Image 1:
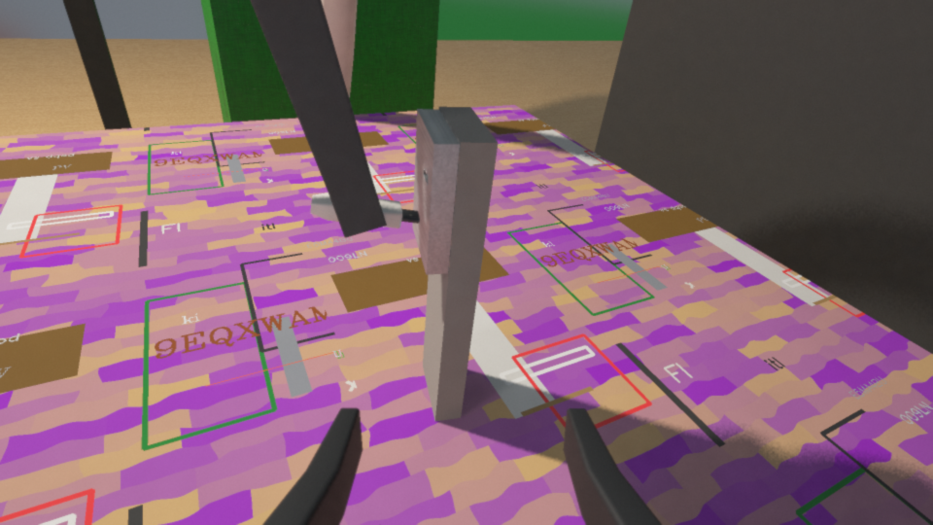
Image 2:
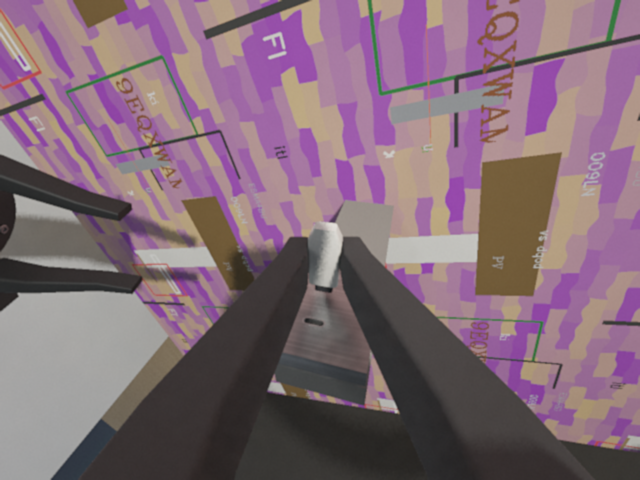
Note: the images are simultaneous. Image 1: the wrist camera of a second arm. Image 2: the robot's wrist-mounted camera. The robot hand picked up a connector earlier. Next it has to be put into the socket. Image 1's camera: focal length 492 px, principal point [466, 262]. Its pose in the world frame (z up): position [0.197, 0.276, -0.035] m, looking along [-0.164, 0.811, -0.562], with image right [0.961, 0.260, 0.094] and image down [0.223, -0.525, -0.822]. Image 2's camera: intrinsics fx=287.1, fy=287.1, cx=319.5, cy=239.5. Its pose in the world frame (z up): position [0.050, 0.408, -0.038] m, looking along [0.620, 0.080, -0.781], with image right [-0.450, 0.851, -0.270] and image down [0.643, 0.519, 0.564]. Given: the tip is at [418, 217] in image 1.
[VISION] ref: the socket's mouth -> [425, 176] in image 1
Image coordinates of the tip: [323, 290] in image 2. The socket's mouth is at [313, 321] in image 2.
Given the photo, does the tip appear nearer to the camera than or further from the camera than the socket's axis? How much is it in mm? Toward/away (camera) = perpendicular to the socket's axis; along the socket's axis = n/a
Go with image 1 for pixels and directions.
Further, 8 mm

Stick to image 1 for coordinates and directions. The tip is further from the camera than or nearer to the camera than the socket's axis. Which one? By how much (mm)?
Further, 8 mm

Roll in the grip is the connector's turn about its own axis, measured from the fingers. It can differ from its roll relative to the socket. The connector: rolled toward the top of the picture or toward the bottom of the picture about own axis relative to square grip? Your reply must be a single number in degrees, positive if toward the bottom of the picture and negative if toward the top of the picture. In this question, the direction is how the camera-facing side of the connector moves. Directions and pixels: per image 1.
11

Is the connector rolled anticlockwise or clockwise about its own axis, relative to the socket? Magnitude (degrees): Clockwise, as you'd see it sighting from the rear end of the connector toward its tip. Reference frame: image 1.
Anticlockwise, 5°

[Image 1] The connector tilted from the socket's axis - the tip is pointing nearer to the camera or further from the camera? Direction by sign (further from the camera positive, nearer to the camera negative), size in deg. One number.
0

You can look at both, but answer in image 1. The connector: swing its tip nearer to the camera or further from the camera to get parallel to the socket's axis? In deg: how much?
0°

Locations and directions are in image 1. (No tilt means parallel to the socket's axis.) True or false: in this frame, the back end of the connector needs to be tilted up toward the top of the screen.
False

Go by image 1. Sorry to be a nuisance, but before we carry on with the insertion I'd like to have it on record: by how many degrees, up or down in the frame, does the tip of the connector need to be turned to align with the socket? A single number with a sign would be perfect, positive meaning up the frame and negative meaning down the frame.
+9°
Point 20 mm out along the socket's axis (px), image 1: [369, 177]
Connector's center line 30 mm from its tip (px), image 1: [337, 207]
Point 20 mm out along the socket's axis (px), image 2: [312, 287]
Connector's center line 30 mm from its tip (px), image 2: [325, 243]
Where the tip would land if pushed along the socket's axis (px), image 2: [323, 293]
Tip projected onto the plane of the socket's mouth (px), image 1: [423, 216]
